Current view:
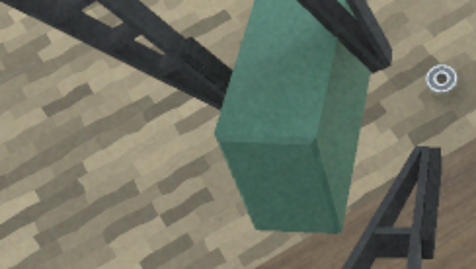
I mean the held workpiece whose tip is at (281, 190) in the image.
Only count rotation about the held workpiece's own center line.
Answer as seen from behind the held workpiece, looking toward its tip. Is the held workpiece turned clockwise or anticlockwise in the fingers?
anticlockwise
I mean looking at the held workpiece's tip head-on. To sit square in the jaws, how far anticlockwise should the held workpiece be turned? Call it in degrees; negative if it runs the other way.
32
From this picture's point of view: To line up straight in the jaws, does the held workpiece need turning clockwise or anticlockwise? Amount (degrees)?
32° anticlockwise
